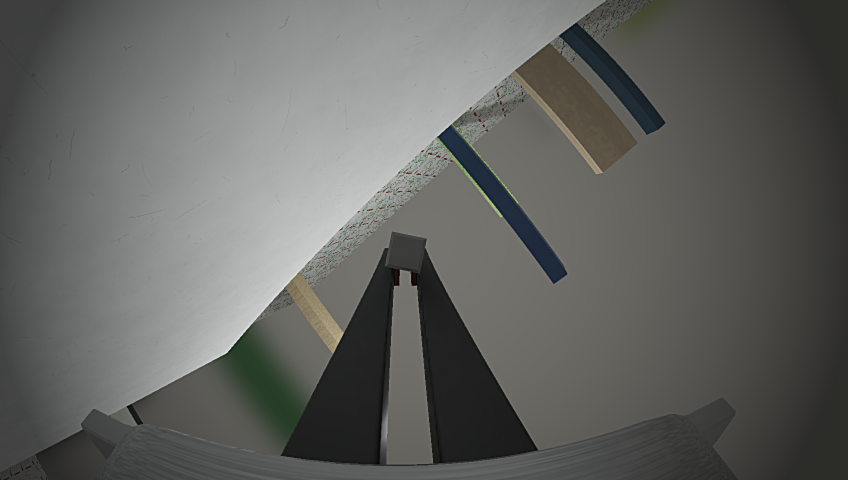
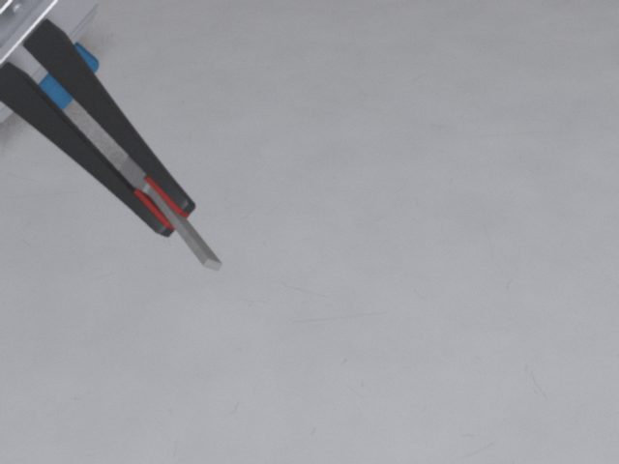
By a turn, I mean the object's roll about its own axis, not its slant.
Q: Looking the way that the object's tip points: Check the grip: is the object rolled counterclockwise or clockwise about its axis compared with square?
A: Clockwise
